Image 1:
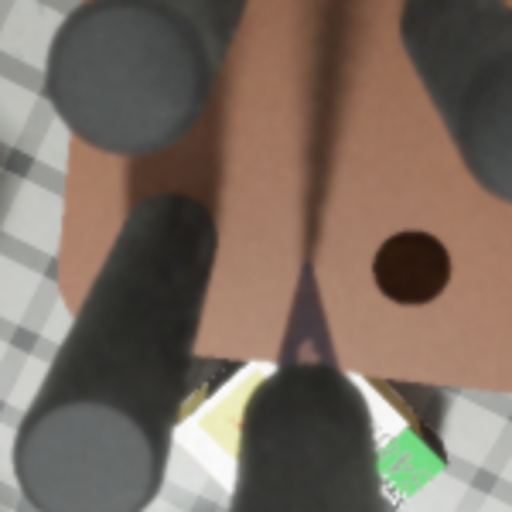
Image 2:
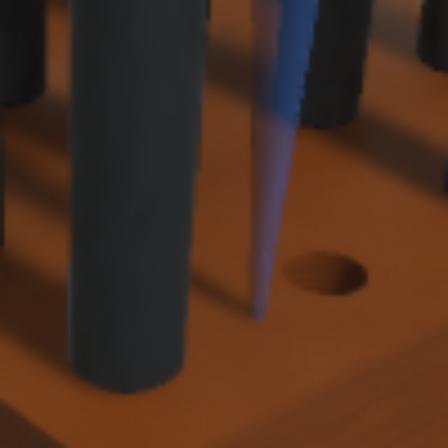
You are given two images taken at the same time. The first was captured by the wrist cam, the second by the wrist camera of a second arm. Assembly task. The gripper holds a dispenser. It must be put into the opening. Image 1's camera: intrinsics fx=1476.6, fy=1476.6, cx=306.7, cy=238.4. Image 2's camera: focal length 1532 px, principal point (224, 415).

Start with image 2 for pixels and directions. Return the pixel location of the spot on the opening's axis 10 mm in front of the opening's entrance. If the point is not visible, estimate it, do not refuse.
(334, 196)
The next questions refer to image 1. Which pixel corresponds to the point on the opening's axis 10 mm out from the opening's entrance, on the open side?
(417, 290)
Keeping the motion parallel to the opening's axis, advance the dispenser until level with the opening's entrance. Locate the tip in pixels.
(307, 268)
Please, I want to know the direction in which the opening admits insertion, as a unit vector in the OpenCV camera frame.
[0.00, -0.24, 0.97]
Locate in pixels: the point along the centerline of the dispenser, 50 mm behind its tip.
(307, 410)
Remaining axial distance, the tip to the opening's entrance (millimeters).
0.1 mm
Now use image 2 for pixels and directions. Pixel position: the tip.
(256, 315)
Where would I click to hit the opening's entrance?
(325, 273)
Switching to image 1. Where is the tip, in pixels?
(307, 268)
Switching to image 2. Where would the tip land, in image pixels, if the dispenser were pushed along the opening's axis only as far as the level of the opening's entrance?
(256, 317)
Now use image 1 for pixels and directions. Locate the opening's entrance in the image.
(412, 268)
